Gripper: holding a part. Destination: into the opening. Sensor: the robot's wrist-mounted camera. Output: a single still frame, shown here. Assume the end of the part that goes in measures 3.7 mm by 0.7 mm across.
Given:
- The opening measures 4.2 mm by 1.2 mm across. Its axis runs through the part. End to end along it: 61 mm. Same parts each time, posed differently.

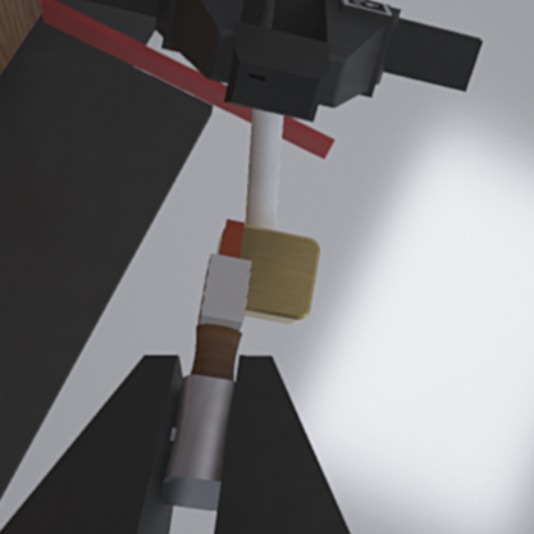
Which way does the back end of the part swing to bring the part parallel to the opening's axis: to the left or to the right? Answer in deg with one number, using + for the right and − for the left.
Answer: 0
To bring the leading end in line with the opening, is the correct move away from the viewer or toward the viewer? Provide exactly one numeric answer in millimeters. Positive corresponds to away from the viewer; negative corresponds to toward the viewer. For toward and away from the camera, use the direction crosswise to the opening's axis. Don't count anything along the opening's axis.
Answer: 0.1
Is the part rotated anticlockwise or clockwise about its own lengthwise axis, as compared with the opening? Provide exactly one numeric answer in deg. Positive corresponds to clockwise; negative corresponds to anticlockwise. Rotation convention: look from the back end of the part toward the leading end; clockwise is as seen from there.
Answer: 0
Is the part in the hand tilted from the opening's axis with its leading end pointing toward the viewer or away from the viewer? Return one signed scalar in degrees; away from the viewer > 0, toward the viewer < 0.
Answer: 0
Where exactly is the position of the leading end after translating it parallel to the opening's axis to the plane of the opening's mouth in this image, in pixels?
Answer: (256, 77)

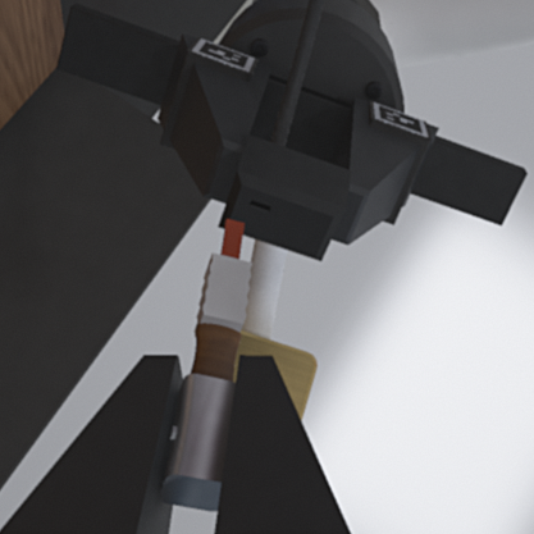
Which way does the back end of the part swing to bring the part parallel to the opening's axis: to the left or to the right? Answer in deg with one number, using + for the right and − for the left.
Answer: -6
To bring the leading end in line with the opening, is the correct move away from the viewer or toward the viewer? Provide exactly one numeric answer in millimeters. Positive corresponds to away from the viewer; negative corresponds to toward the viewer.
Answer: 0.1
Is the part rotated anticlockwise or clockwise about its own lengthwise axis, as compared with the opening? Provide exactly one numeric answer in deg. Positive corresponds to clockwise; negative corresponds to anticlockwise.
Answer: 0
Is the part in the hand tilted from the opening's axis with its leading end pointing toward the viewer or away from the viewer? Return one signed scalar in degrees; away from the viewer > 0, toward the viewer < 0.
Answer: -2
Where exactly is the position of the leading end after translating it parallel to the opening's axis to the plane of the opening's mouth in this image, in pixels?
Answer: (242, 200)

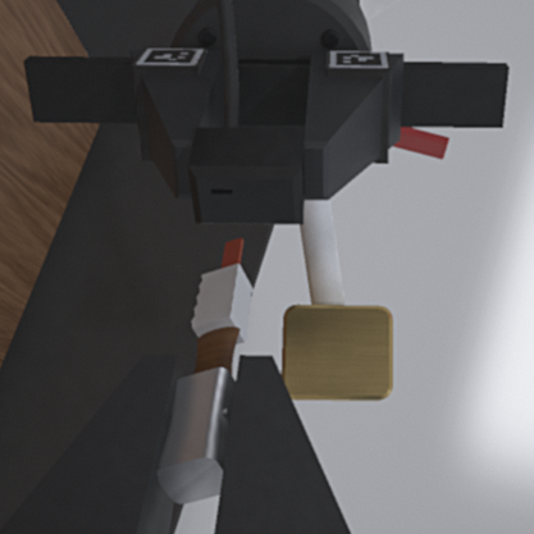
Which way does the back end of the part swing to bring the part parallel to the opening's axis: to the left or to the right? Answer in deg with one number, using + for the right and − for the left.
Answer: 1
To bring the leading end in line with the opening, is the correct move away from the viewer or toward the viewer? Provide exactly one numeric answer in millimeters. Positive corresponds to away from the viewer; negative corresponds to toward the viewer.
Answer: -3.2
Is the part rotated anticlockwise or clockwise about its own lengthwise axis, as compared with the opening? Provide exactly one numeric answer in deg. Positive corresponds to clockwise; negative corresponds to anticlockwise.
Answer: -21
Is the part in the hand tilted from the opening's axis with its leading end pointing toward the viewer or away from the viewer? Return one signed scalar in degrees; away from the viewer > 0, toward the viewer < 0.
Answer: 7
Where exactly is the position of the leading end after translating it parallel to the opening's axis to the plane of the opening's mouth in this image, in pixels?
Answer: (239, 206)

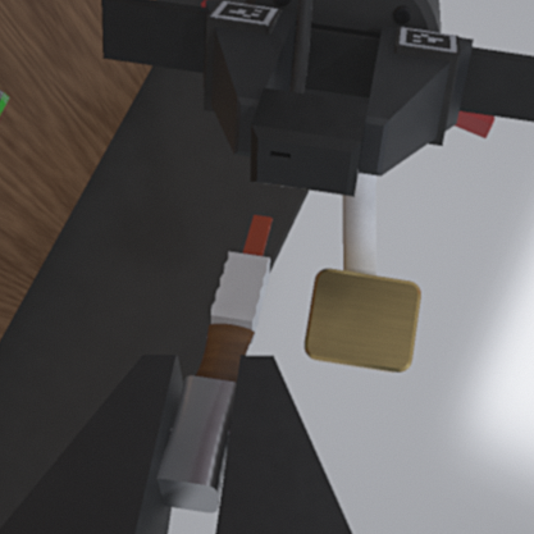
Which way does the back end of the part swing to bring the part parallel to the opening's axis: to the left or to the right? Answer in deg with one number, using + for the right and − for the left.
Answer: 0
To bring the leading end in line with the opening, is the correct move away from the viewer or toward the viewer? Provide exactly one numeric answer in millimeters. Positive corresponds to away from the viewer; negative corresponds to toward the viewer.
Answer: -0.2
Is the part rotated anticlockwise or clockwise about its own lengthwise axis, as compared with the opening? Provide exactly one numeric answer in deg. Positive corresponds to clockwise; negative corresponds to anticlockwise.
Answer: 0
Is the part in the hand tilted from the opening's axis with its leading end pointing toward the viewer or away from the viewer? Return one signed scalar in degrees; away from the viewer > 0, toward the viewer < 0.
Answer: 0
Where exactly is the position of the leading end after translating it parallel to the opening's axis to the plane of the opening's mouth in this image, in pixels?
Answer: (280, 155)

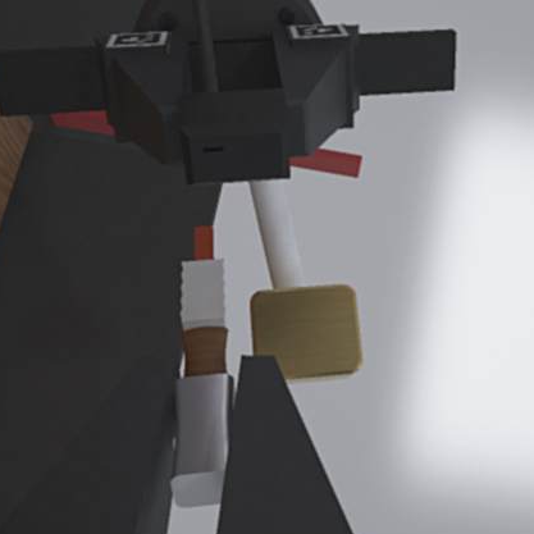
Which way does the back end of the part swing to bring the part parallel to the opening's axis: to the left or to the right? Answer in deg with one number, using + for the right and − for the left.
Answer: 0
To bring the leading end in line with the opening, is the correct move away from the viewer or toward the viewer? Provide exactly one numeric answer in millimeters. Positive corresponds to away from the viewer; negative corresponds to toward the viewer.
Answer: -2.8
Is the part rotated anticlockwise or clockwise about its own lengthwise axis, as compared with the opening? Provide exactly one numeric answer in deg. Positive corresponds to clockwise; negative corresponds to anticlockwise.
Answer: 0
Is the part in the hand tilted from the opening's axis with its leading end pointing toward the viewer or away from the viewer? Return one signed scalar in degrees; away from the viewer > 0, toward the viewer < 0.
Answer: 0
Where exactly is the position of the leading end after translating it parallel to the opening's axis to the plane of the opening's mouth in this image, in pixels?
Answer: (203, 160)

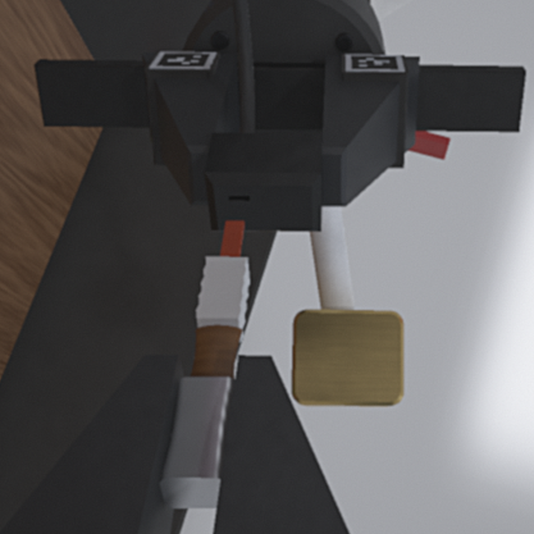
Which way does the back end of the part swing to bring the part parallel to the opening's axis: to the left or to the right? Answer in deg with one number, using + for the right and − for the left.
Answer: 0
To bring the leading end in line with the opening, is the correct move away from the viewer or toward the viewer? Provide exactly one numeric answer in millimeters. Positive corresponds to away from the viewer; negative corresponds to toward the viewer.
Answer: 0.0
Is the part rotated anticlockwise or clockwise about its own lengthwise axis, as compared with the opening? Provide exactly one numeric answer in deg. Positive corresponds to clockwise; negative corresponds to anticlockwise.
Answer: 0
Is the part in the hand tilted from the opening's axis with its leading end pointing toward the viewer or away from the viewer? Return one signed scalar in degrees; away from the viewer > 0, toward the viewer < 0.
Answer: 0
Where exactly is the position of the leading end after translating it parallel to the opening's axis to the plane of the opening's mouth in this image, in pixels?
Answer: (238, 198)

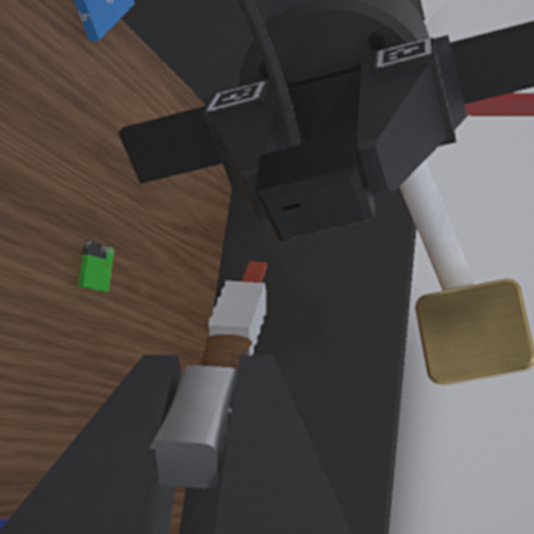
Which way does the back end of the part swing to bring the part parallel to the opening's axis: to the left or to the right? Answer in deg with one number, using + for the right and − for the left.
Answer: 7
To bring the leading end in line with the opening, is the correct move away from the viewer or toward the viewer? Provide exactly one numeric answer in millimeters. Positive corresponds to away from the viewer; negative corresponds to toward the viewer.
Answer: 2.1
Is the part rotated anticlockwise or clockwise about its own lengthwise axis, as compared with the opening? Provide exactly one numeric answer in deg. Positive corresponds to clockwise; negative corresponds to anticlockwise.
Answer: 17
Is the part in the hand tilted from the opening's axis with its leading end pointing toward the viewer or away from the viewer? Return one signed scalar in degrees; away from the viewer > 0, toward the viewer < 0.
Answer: 15
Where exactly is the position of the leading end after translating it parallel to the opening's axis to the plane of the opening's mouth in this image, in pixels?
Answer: (265, 198)

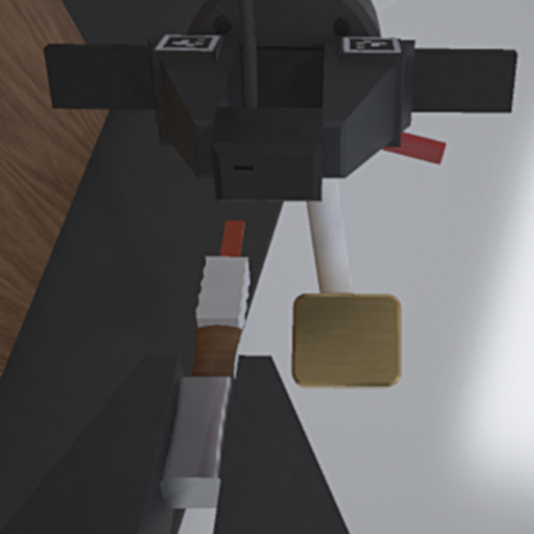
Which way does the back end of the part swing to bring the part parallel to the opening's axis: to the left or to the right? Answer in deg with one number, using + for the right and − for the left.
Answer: 0
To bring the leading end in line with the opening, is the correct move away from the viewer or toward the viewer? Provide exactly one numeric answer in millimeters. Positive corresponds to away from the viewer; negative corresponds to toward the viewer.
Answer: 0.1
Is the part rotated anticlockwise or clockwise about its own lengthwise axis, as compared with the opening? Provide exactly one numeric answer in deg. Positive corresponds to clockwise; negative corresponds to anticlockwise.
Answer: 0
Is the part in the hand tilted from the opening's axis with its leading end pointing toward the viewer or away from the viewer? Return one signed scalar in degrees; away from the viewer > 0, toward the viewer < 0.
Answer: -1
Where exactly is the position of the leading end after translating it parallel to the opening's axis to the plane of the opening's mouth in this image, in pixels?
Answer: (242, 168)
